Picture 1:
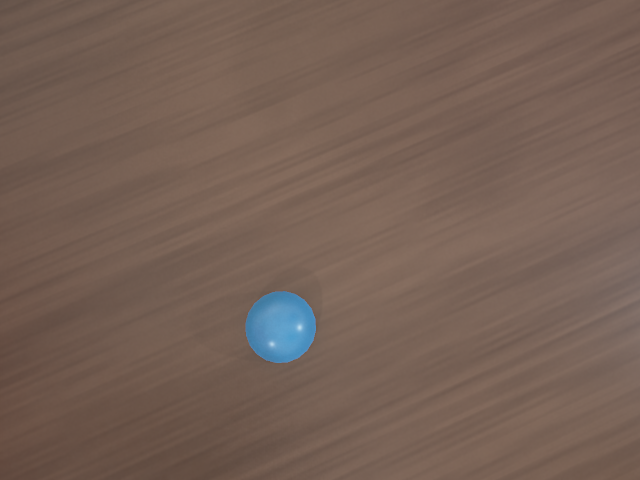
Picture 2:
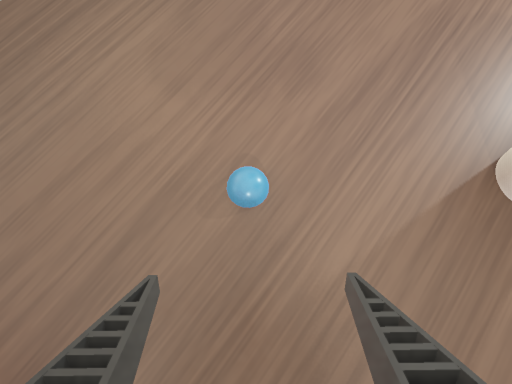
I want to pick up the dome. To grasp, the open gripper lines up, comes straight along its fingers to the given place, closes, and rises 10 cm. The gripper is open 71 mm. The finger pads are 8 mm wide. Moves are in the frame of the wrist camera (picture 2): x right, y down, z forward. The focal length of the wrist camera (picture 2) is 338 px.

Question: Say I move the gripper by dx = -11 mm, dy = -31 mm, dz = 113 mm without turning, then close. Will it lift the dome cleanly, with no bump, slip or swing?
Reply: No.
